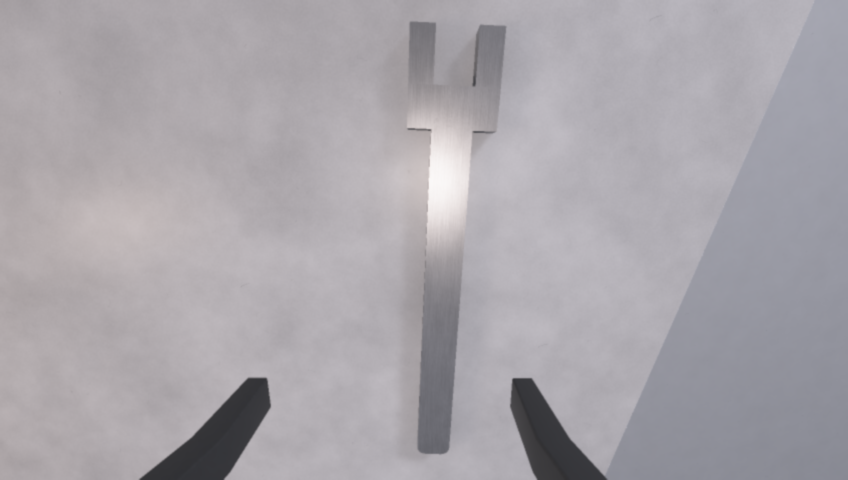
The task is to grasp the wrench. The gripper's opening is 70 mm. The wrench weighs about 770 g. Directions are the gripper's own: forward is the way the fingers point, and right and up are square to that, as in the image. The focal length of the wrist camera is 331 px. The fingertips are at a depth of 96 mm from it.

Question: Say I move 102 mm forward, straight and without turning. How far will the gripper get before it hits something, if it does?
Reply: All the way
